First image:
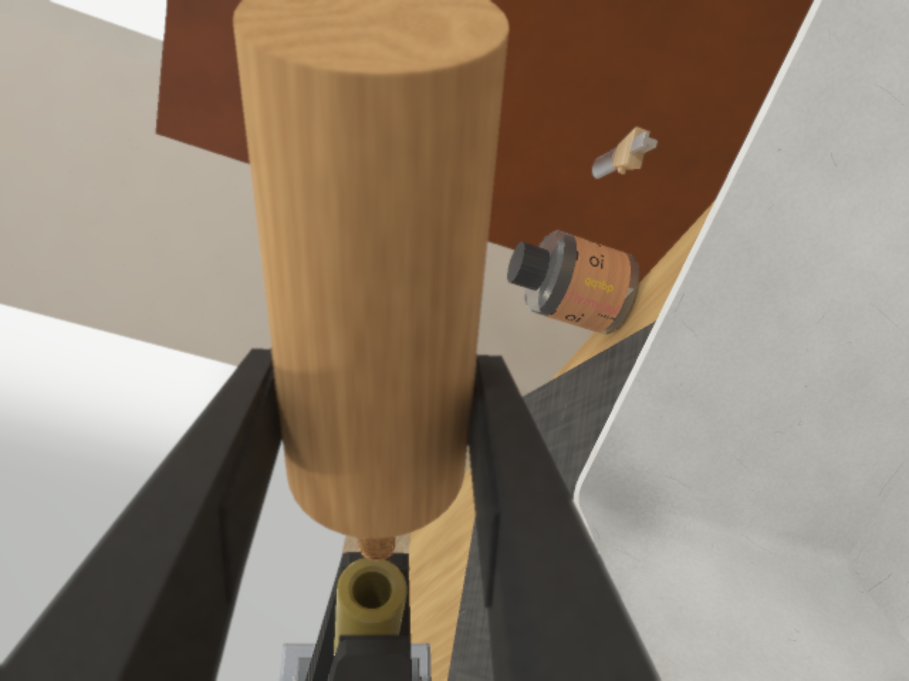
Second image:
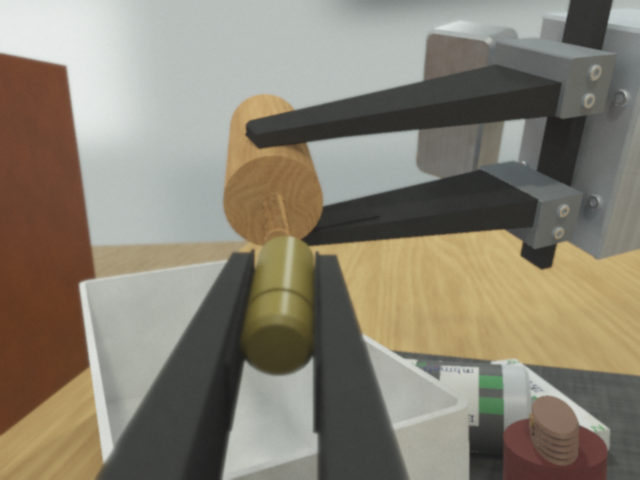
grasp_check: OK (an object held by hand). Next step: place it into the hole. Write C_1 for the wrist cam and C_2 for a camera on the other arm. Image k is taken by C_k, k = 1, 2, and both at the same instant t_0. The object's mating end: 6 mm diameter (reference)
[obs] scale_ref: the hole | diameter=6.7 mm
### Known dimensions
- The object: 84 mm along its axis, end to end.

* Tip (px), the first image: x=377, y=545
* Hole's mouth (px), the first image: x=372, y=588
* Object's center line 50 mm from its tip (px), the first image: x=375, y=303
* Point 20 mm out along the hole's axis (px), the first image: x=379, y=529
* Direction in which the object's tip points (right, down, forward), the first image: [-0.06, 0.74, 0.67]
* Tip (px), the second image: x=277, y=241
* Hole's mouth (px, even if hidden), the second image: x=286, y=261
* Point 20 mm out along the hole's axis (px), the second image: x=289, y=223
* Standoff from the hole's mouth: 10.5 mm
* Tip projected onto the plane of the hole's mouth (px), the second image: x=274, y=262
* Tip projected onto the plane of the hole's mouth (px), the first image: x=373, y=575
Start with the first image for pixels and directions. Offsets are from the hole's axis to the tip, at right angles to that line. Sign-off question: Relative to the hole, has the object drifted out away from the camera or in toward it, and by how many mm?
Out away from the camera, 2.3 mm
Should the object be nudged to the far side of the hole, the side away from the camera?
No
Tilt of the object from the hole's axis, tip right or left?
Right
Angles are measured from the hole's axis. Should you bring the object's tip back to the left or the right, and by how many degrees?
The left, 4°
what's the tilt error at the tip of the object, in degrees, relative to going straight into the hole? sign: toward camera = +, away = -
+6°
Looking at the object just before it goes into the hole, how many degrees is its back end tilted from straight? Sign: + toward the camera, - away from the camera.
-6°
